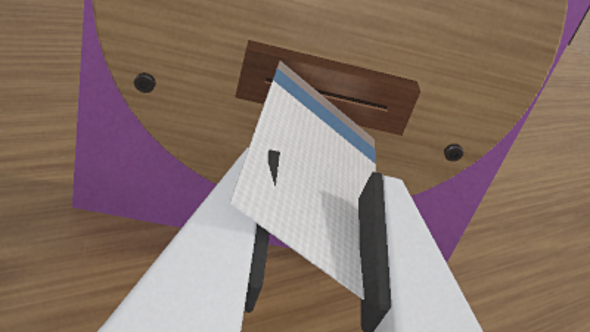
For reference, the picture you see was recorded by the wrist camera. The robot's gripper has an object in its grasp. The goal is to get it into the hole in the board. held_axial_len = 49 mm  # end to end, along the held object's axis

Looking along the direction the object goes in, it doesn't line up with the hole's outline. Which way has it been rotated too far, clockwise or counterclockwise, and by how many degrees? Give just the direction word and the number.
clockwise 26
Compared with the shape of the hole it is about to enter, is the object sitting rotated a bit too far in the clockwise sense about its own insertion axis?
Yes
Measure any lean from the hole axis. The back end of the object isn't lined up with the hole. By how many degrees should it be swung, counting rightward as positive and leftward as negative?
+4°
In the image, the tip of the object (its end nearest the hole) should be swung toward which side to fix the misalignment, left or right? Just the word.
left
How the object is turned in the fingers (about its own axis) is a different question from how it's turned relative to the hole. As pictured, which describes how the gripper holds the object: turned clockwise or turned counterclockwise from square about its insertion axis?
It's held turned clockwise from square.
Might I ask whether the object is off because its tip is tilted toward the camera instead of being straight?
No
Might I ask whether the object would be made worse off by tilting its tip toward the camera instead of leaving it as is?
No
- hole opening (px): (327,94)
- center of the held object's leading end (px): (328,101)
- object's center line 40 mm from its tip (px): (313,220)
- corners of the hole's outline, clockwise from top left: (267,78), (386,106), (385,109), (266,82)
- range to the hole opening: 12.0 cm
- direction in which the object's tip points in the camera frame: [0.06, -0.45, 0.89]
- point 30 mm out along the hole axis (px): (332,179)
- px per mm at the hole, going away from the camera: 3.9
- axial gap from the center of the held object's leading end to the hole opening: 3 mm
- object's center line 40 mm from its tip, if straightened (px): (334,232)
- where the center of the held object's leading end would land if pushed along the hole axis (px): (327,94)
